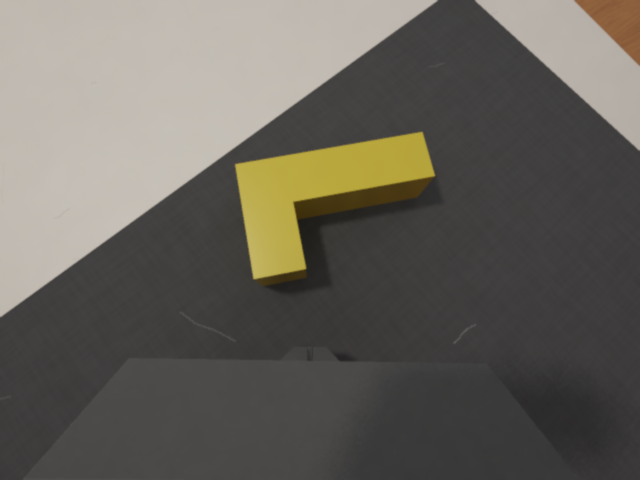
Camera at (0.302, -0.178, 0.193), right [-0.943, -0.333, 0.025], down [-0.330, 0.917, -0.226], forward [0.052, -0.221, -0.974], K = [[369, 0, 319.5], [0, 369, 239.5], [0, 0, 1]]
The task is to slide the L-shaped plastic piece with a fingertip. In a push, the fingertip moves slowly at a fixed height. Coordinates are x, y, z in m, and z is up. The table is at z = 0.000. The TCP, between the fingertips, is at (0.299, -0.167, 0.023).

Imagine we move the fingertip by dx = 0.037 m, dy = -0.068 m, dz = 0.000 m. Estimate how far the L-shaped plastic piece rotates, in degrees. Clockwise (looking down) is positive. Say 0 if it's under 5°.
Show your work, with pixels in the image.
The push goes from (309, 352) to (286, 187).
In the image, it goes mostly up.
The center of mass is at (319, 198). Projected to the push's height, it's at (319, 192).
The push's line passes left of the center of mass.
Pushing up, left of the center of mass, turns it clockwise.
Answer: 29

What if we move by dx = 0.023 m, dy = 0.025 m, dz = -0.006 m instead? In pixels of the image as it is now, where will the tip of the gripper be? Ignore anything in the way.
(241, 389)

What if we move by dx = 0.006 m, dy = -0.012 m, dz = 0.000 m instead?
(307, 322)
